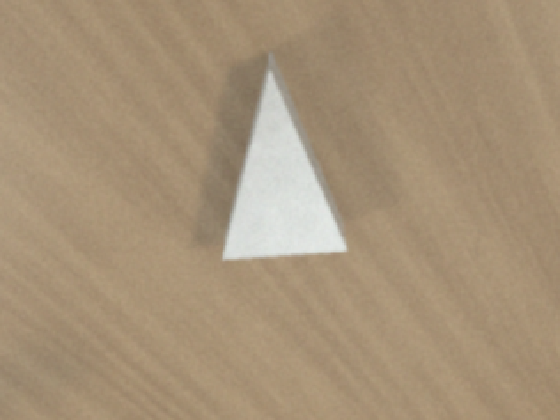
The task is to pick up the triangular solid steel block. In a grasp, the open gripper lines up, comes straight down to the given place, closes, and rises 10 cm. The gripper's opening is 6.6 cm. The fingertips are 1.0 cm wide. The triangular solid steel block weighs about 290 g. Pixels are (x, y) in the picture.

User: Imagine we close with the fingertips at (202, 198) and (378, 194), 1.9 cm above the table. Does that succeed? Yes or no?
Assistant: Yes
